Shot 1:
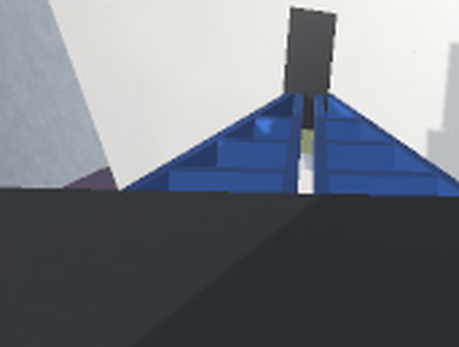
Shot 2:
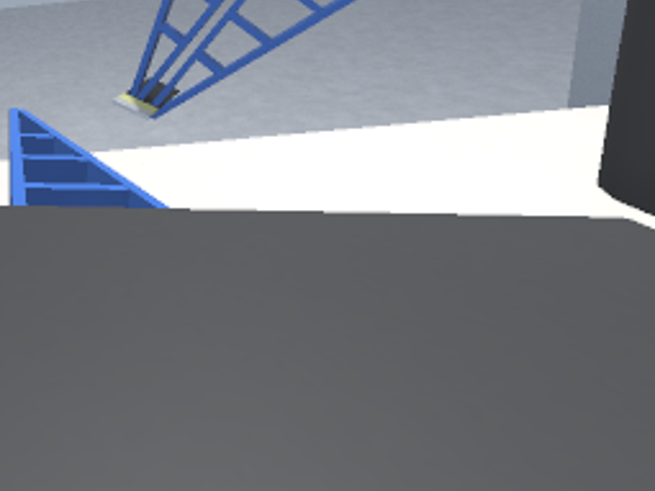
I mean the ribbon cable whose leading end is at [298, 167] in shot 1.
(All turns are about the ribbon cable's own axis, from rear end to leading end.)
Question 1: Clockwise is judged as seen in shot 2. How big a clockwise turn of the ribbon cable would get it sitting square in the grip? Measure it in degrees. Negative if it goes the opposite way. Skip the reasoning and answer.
17

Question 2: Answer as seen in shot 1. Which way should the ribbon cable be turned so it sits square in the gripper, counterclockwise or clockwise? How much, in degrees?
Counterclockwise, 17 degrees

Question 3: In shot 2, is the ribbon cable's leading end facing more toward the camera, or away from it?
Toward

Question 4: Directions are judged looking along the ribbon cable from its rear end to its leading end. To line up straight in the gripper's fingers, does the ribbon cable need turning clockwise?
No

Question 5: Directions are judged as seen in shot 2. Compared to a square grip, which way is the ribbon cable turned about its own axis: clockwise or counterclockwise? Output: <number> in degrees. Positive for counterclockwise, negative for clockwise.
17
